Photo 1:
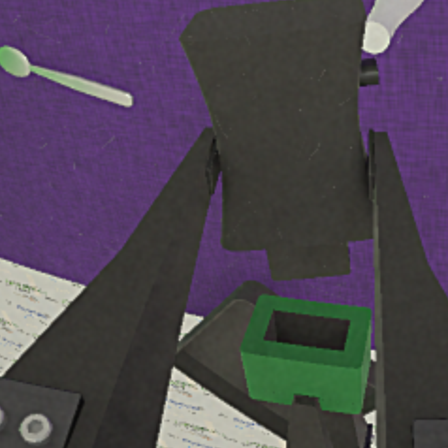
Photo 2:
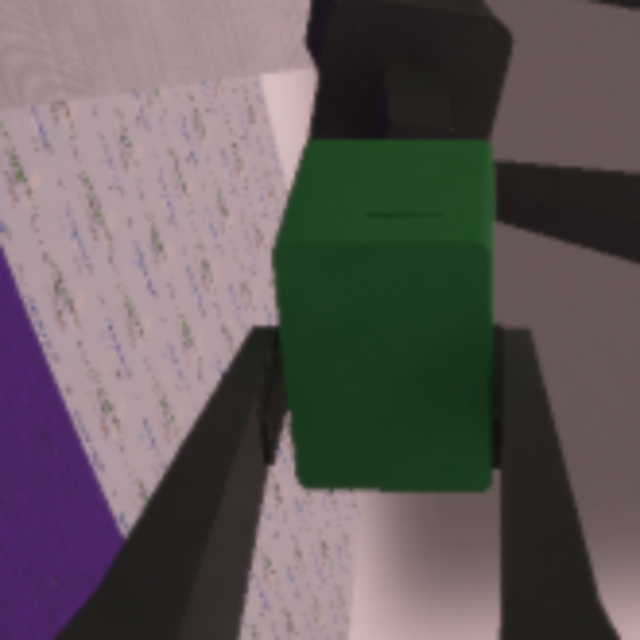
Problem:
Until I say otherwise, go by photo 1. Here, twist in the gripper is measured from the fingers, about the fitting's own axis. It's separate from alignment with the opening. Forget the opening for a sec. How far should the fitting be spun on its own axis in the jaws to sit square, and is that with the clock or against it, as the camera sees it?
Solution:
3 degrees with the clock
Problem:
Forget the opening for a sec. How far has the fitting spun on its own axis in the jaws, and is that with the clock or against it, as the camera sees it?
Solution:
3 degrees against the clock
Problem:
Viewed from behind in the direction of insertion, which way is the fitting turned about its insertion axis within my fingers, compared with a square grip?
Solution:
Anticlockwise
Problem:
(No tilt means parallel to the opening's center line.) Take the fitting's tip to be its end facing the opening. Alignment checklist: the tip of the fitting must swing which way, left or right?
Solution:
left
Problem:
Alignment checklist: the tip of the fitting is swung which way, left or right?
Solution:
right
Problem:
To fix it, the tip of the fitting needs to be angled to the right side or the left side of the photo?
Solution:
It needs to be angled to the left side.
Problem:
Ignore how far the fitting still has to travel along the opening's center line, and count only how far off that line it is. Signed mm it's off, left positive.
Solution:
-2.6 mm
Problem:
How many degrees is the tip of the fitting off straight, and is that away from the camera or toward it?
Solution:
8°, toward the camera
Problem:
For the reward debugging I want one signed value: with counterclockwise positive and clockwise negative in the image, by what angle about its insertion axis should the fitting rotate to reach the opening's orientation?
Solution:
-12°
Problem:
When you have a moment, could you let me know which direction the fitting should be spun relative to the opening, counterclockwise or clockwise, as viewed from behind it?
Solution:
Clockwise
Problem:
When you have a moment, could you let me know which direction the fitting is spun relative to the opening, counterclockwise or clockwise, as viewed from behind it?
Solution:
Counterclockwise
